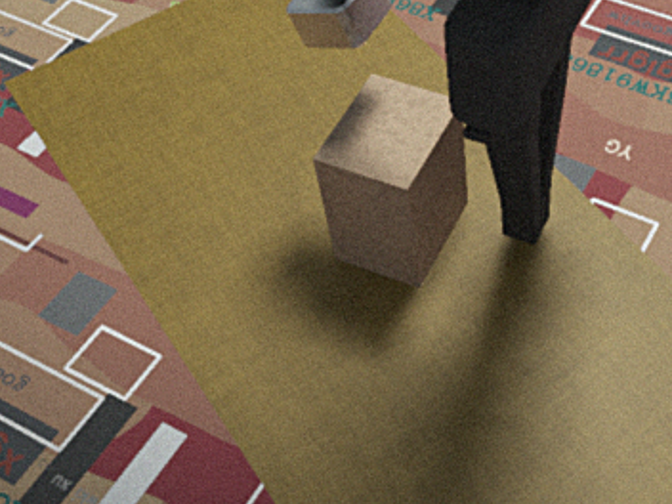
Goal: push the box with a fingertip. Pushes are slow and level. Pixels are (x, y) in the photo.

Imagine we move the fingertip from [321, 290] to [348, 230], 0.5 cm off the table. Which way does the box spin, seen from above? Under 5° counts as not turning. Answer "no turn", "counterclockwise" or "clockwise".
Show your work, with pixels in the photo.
In the photo, it goes mostly up.
The center of mass is at [396, 182]. Projected to the push's height, it's at [402, 224].
The push's line passes left of the center of mass.
Pushing up, left of the center of mass, turns it clockwise.
Answer: clockwise
